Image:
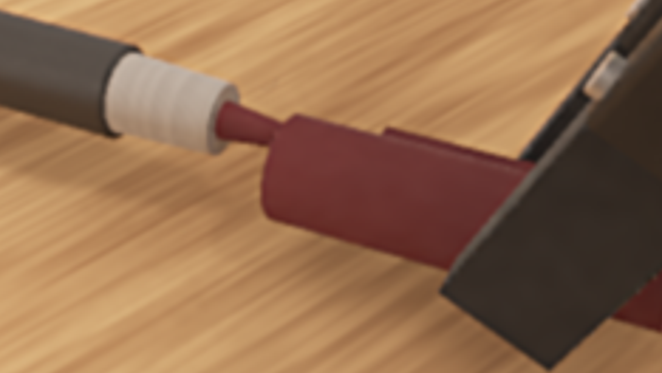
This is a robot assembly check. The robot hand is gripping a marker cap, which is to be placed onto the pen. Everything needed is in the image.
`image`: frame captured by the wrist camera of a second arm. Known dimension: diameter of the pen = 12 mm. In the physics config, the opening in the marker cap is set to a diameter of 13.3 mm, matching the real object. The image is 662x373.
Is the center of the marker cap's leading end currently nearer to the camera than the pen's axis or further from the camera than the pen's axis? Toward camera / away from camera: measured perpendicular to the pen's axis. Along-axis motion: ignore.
Nearer

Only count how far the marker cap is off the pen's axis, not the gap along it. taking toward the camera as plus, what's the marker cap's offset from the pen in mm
+1.8 mm

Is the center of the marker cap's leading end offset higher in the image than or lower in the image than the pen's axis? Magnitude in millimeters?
Lower, 4.1 mm

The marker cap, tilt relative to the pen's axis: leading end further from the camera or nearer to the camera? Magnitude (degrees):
0°
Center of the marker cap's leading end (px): [283, 166]
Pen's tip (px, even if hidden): [291, 138]
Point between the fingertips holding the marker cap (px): [535, 254]
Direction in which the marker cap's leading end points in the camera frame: [-0.90, -0.28, 0.33]
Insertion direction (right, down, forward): [-0.90, -0.29, 0.32]

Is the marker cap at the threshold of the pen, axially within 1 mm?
Yes
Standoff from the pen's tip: 0.7 mm
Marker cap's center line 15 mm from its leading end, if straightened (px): [381, 194]
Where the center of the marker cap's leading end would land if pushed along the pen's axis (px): [279, 165]
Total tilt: 1°
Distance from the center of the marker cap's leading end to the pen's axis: 4.5 mm
